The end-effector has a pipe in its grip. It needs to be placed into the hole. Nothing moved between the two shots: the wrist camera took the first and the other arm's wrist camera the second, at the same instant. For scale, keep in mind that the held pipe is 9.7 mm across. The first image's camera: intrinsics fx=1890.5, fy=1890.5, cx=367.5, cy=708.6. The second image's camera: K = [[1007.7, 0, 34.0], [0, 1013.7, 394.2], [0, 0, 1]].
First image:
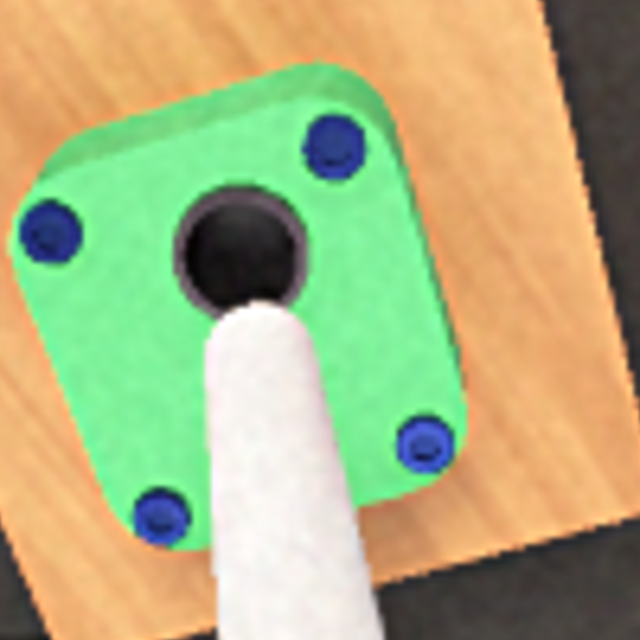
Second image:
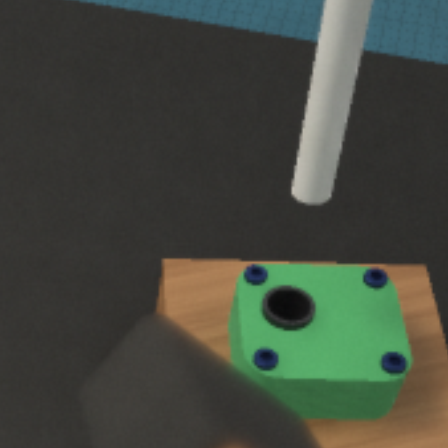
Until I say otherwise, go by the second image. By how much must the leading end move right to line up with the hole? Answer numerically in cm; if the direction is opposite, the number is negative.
0.21
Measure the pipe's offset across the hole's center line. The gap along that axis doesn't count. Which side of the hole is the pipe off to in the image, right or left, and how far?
Left, 2.1 mm
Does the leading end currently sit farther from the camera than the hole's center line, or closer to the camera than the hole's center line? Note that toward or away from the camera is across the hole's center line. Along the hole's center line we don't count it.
farther
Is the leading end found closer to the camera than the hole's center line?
no
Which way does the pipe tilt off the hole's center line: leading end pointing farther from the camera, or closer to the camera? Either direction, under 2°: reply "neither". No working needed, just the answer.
closer
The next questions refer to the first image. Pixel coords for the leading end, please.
(260, 359)
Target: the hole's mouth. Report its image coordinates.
(240, 258)
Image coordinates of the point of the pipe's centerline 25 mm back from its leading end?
(274, 455)
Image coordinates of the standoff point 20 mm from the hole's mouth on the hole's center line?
(227, 322)
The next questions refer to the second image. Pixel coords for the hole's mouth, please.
(289, 304)
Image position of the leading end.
(311, 192)
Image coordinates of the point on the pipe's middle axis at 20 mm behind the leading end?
(325, 121)
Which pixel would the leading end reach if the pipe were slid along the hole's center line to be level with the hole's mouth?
(284, 292)
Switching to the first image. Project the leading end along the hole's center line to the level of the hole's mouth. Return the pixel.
(279, 238)
